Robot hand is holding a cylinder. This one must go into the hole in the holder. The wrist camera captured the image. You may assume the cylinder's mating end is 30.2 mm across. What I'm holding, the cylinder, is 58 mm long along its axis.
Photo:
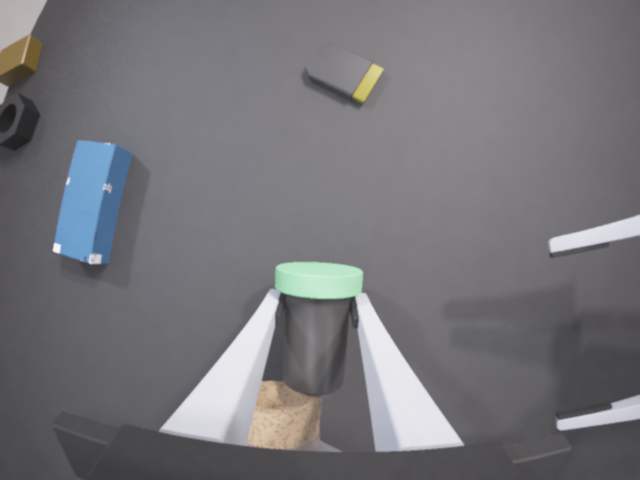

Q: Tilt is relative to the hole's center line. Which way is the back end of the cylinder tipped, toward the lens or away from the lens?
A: Toward the lens

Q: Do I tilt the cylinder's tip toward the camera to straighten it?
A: Yes.

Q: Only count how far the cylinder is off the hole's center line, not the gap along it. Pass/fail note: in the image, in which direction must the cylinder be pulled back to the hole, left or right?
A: Left

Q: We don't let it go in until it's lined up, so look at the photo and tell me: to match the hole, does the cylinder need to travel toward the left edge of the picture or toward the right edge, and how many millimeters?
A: Toward the left edge, 17 mm

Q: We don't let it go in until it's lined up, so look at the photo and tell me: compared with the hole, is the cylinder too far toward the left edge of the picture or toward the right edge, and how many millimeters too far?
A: Toward the right edge, 17 mm

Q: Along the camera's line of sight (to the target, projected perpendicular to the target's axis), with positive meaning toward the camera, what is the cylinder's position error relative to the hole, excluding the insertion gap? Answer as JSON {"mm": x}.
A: {"mm": -11}

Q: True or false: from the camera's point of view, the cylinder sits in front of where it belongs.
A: False
